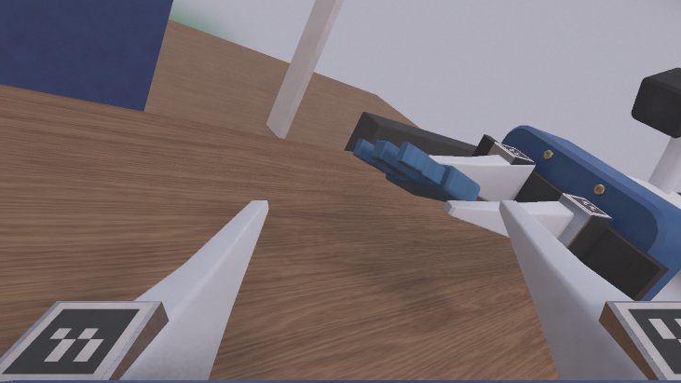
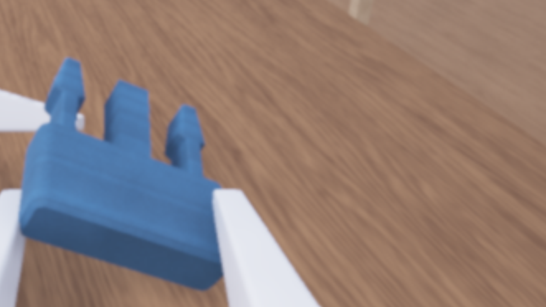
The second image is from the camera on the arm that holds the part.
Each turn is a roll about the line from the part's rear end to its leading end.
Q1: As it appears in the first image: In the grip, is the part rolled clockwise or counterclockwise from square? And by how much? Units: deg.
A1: Counterclockwise, 26°

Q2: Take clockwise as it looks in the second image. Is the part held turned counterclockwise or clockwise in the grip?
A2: Clockwise

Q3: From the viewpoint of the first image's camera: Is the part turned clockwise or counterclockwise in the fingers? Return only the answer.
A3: Counterclockwise
